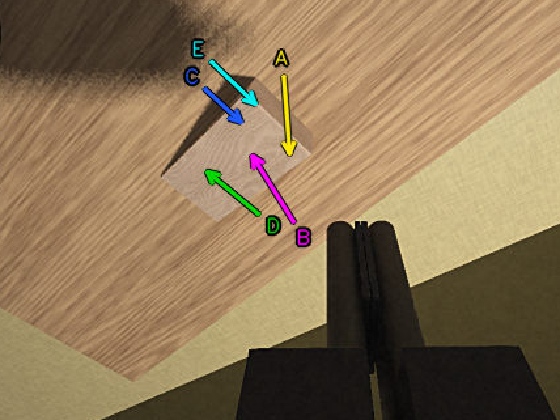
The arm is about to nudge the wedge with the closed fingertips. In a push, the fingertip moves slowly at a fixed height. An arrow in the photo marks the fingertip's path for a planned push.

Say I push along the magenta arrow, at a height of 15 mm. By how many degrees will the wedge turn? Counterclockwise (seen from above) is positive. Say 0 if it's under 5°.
0
